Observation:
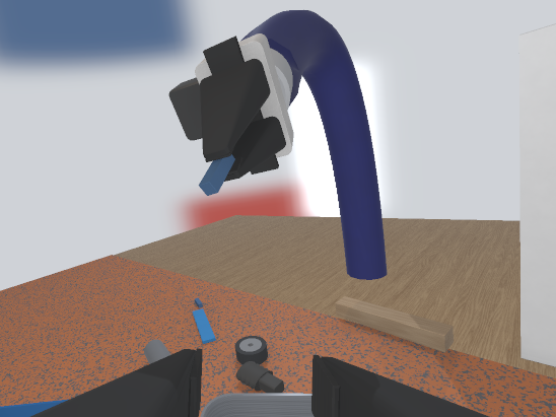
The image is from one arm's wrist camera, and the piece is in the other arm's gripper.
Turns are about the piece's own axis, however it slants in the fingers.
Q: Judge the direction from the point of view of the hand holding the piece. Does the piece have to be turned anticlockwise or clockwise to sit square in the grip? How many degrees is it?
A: 11° anticlockwise
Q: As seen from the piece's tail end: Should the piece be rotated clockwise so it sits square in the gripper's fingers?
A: No
